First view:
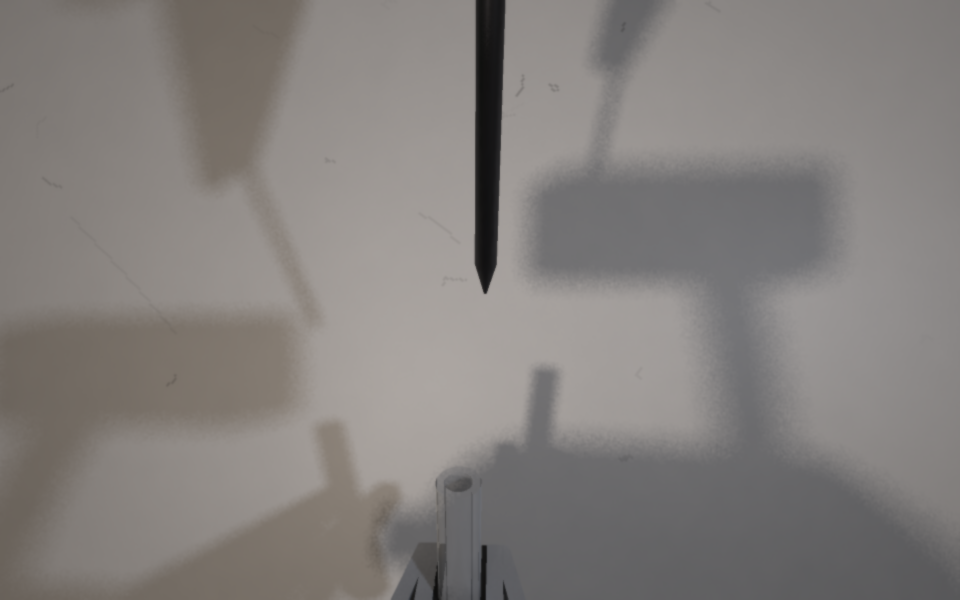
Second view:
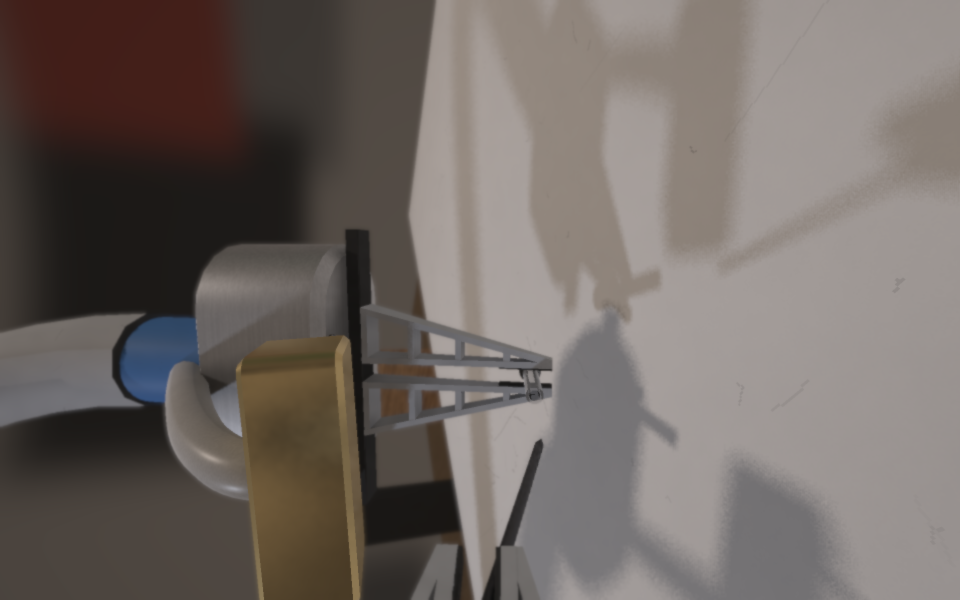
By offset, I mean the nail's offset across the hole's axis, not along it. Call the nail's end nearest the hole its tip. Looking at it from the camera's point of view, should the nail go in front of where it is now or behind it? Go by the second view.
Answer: front

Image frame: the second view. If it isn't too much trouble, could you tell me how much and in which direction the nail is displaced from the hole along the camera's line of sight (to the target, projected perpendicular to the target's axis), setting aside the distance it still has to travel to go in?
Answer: 3.4 mm away from the camera

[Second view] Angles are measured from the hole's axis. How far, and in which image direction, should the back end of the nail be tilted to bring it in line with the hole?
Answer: 12.7° to the right

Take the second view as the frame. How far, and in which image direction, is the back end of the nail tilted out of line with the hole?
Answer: 12.7° to the left

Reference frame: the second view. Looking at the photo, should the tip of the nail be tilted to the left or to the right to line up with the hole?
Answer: To the left.
